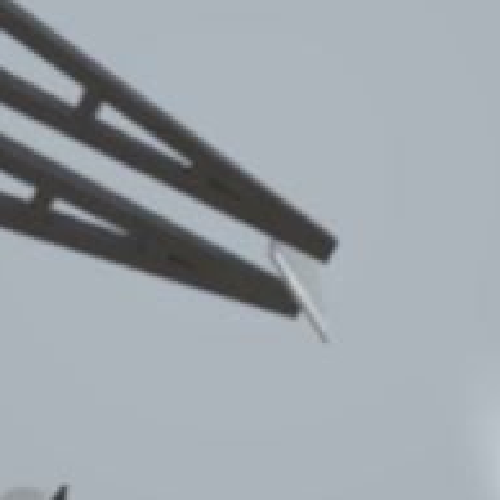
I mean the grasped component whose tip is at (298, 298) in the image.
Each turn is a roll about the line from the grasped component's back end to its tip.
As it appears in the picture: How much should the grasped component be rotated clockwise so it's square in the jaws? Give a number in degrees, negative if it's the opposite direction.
-30
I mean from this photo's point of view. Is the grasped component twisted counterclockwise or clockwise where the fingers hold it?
clockwise
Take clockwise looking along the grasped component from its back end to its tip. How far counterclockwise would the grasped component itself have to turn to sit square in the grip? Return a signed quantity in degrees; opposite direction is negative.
-30
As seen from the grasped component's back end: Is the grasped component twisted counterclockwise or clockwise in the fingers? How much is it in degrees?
counterclockwise, 30°
